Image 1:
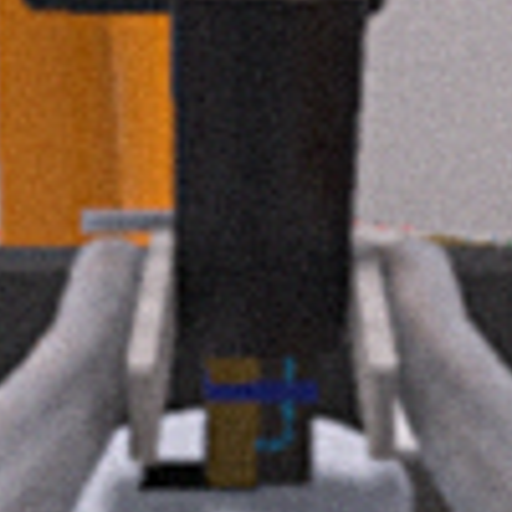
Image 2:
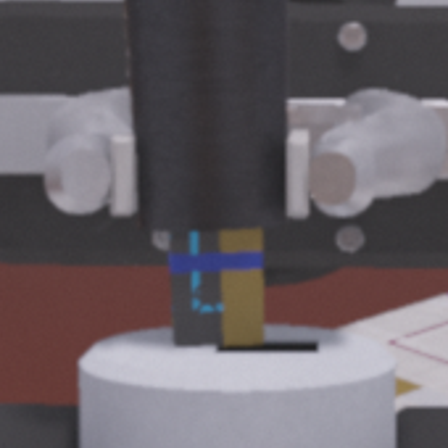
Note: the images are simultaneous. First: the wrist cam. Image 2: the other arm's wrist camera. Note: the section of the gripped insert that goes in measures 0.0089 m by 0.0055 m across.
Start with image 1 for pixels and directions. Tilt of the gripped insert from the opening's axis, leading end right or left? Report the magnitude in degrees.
2 deg left
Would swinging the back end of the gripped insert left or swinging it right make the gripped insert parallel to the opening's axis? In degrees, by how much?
2 deg left
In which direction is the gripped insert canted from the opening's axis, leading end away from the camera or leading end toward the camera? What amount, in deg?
4 deg toward
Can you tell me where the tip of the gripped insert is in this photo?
[257, 474]
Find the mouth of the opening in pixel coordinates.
[198, 474]
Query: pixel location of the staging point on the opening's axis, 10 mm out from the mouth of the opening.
[196, 367]
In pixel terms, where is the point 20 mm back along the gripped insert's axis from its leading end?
[263, 249]
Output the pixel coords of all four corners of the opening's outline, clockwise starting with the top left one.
[142, 458], [257, 458], [257, 491], [138, 491]
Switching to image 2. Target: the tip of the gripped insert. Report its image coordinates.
[217, 340]
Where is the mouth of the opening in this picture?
[268, 347]
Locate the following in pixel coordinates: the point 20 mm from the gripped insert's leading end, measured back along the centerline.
[211, 140]
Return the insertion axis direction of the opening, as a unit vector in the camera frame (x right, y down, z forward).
[-0.01, 1.00, 0.09]
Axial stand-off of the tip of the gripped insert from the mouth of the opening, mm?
0 mm
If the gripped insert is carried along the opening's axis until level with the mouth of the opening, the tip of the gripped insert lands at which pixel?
[217, 344]
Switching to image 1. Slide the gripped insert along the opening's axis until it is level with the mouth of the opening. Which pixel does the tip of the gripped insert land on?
[257, 479]
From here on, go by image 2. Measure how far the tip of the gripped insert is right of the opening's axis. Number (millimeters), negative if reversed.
-5
